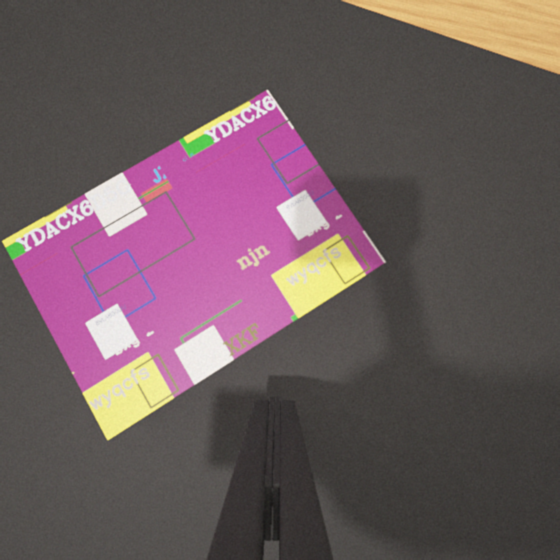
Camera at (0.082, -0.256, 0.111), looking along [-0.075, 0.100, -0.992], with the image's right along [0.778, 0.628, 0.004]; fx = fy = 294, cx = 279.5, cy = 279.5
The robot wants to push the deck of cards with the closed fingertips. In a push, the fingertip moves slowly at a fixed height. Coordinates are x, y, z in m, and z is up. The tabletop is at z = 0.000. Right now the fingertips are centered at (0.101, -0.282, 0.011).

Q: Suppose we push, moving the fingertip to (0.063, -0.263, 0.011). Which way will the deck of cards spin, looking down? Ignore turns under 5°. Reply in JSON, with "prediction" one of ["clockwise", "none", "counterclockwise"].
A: {"prediction": "none"}
